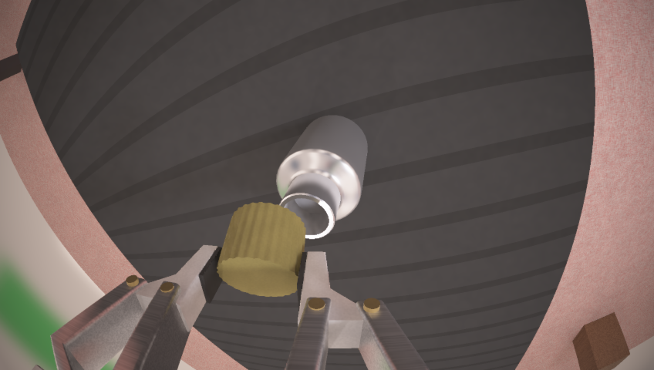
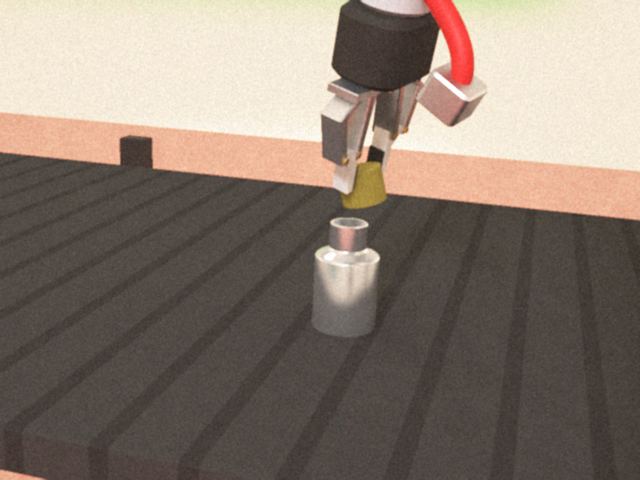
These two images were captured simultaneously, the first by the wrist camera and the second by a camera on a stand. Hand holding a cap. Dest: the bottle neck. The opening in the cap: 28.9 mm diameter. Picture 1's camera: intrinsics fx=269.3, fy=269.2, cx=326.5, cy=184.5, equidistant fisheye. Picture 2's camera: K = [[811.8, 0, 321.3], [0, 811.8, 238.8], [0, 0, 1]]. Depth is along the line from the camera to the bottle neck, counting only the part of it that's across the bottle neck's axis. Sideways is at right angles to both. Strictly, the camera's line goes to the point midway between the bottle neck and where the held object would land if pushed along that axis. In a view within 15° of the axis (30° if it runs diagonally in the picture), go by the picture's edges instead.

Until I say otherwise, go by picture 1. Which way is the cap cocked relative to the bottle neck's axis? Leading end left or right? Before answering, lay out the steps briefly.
Leading end at (268, 228)
20 mm back along its center line: (260, 268)
If it were straight, that would be at (250, 262)
The difference has a component of 11.8 px right
At about 2.62 px/mm, that's 11.8 / 2.62 = 4.5 mm
Its tail end leans asin(4.5 / 20) = 13° that way, so its leading end points left
Answer: Left

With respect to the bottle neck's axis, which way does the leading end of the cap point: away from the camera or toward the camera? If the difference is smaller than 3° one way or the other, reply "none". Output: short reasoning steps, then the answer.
If it were straight, the cap would be seen about 48° from end-on
It's seen about 54° from end-on
Its tail end leans 54 - 48 = 6° away from the camera, so its leading end points toward the camera
Answer: Toward
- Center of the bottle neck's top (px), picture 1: (305, 217)
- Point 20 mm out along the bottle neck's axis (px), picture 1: (293, 248)
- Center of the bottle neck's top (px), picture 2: (349, 222)
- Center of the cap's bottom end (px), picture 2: (364, 200)
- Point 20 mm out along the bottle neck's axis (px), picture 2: (350, 195)
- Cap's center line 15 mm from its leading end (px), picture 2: (361, 181)
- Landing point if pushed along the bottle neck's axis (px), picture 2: (363, 220)
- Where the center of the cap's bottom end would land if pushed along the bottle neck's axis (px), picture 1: (279, 207)

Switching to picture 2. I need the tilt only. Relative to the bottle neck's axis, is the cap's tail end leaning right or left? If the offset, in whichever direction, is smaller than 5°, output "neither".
Left
